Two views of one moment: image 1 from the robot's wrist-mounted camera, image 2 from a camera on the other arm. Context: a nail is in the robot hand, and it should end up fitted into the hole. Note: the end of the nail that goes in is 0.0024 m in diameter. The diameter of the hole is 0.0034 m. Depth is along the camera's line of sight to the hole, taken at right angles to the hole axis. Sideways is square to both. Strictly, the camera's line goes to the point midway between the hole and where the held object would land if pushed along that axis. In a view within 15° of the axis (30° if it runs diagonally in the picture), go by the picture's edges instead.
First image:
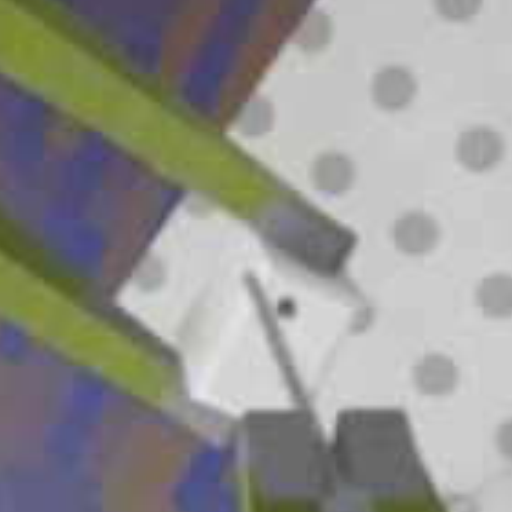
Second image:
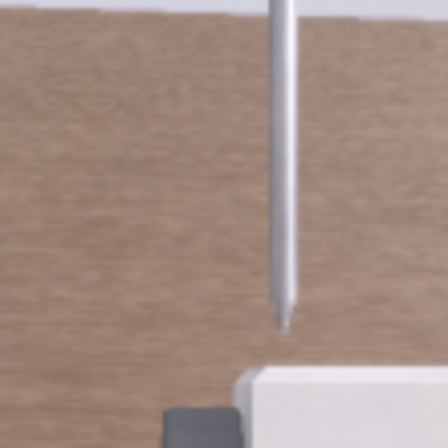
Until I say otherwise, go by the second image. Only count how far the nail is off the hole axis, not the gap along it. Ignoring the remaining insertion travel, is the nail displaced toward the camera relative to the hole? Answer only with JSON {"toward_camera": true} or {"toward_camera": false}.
{"toward_camera": true}
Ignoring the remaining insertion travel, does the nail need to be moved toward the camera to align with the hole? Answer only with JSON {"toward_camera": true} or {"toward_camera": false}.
{"toward_camera": false}
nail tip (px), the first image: x=246, y=270
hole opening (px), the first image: x=288, y=308
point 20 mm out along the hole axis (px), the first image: x=311, y=359
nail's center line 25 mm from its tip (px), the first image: x=272, y=332
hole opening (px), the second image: x=306, y=367
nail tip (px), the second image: x=283, y=336
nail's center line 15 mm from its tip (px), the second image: x=283, y=156
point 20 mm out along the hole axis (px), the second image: x=306, y=143
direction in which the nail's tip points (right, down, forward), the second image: [0.00, 1.00, 0.01]
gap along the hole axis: 2.5 mm
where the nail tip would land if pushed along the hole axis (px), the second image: x=283, y=366
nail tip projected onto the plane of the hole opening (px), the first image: x=244, y=265
